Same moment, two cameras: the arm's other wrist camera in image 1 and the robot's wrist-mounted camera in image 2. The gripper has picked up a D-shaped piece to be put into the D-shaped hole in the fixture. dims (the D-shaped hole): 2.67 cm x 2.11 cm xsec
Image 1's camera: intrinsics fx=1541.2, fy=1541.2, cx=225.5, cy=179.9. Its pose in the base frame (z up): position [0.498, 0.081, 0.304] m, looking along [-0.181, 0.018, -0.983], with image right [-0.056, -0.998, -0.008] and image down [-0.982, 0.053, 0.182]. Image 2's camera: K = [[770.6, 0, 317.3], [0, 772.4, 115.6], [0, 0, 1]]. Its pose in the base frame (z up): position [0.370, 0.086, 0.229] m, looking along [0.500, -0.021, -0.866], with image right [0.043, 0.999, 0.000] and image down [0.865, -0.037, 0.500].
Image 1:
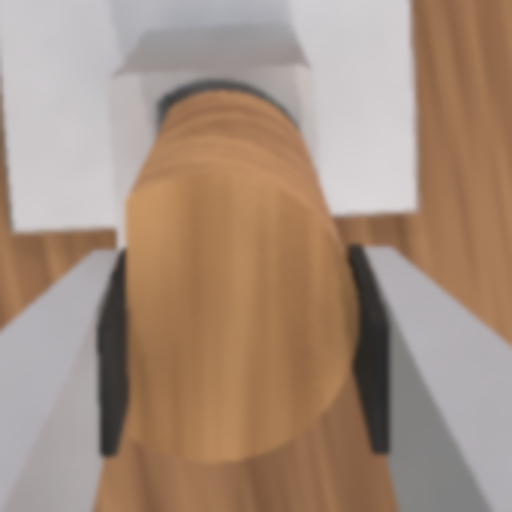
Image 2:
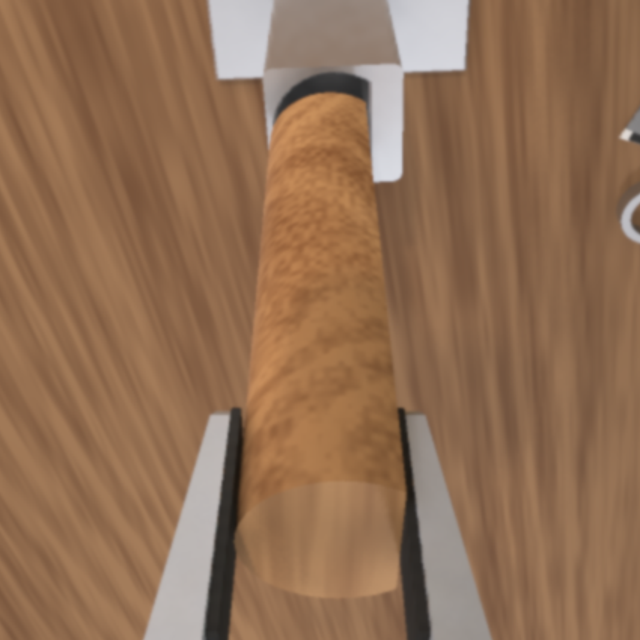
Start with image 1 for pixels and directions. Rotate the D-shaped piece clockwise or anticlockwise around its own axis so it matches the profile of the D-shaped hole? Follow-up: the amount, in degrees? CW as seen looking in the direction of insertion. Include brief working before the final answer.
Across its tip, its midline runs from x=152, y=182 to x=294, y=180
Matched to the D-shaped hole, that would run from x=152, y=185 to x=294, y=177
So it's rolled about 2° clockwise
So: 2 degrees anticlockwise
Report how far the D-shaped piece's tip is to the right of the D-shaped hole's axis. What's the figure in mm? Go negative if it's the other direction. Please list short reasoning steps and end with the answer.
Tip at x=223, y=181, D-shaped hole at x=215, y=172
Gap along the axis ≈ 7.2 mm
Pushed straight in, it lands at x=223, y=172
Its miss has a component of 8.2 px to the right
Scale that way ≈ 6.8 px/mm
Offset = 8.2 / 6.8 = 1.2 mm
So: 1.2
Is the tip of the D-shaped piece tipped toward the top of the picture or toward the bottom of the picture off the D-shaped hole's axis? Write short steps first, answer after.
Tip at x=223, y=181
50 mm back along its center line: x=217, y=245
If it were straight, that would be at x=219, y=263
The difference has a component of 18.2 px toward the top of the picture
At about 8.83 px/mm, that's 18.2 / 8.83 = 2.1 mm
Its rear end leans asin(2.1 / 50) = 2° that way, so its tip points toward the bottom of the picture
So: down
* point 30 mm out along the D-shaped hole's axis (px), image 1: x=212, y=213
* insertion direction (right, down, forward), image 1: [0.01, -0.18, 0.98]
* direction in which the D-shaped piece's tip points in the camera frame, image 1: [0.01, -0.14, 0.99]
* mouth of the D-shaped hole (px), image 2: x=334, y=127
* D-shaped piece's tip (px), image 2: x=329, y=144
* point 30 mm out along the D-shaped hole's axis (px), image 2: x=337, y=208
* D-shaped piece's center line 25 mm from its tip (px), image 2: x=331, y=219
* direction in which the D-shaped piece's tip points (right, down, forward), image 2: [0.00, -0.54, 0.84]
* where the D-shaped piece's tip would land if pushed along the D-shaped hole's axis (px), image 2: x=329, y=127
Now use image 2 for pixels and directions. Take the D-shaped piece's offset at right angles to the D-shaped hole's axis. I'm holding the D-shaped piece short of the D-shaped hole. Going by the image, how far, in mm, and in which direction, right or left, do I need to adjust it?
1.2 mm, right
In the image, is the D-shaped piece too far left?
Yes
